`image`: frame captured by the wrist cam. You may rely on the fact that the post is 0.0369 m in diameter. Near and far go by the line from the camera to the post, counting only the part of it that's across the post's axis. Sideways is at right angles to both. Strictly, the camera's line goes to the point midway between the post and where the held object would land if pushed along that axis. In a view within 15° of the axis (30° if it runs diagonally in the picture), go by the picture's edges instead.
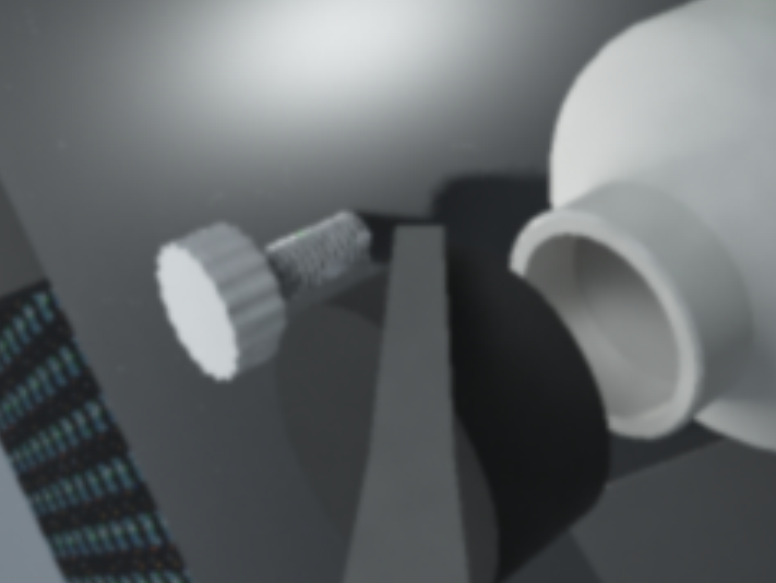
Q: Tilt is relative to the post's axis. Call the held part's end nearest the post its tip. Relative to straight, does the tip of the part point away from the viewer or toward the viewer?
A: away
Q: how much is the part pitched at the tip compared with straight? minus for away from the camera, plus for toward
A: -3°
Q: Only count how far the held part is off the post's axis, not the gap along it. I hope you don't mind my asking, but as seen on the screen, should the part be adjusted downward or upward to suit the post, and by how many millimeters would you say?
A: Downward, 1 mm
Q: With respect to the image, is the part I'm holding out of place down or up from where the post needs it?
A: up
